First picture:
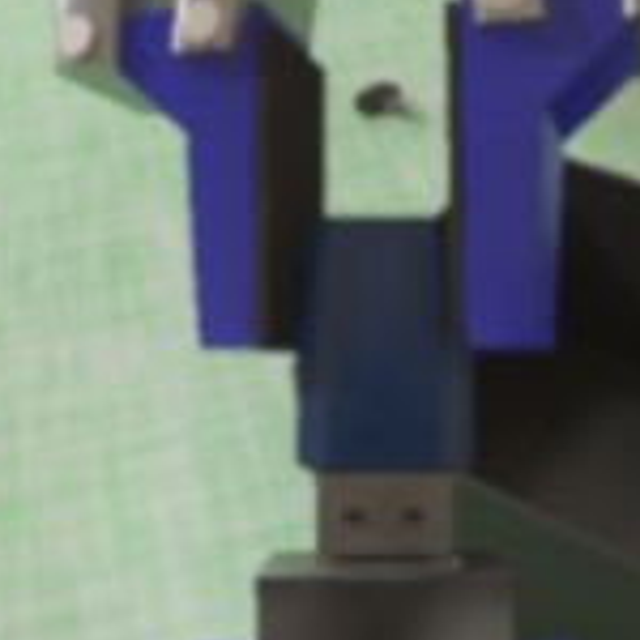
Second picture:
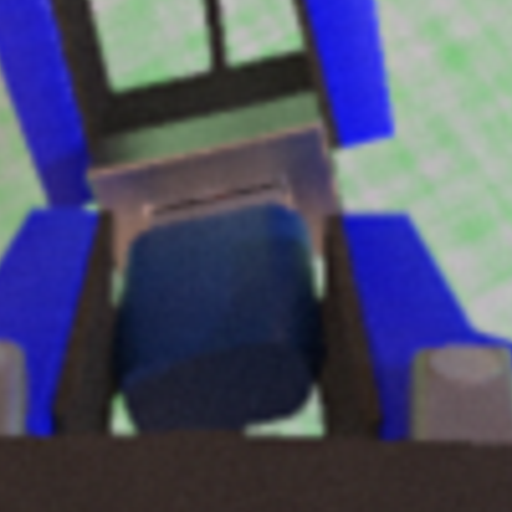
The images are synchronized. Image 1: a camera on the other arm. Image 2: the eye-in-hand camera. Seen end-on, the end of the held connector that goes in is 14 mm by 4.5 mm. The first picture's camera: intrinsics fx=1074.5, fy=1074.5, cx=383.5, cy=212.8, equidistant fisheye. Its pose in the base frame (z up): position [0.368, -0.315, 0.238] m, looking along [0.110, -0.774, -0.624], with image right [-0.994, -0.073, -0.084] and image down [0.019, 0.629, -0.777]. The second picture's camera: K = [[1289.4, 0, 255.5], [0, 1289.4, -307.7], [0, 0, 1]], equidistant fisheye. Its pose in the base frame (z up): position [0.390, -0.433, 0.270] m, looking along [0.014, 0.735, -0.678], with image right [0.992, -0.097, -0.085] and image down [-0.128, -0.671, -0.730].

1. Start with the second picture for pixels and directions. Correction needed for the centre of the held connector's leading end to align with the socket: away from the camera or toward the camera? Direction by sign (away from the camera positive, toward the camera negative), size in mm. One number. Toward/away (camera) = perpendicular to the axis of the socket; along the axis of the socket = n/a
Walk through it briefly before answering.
The second picture: tip at [220, 218], socket at [220, 215]
The first picture: tip at [383, 553], socket at [384, 561]
Let g be the gap along the axis, d the offset away from the second picture's camera, and s the offset to the right in the second picture
s ≈ 0.0 mm
In the second picture it looks 0.3 mm out along the axis: 0.42 g + 0.91 d = 0.3
In the first picture it looks 0.8 mm out along the axis: 0.99 g + 0.15 d + 0.04 s = 0.8
Solving: g = 0.8 mm, d = 0.0 mm
So: 0.0
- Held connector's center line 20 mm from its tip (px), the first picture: [384, 364]
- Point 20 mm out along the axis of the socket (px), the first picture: [384, 371]
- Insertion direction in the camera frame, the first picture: [0.00, 0.99, -0.17]
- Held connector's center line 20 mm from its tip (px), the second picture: [218, 307]
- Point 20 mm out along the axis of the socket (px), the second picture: [218, 303]
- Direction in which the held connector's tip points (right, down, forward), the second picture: [-0.02, -0.02, 1.00]
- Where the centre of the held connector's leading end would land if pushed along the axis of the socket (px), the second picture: [220, 215]
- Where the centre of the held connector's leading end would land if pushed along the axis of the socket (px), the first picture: [383, 561]
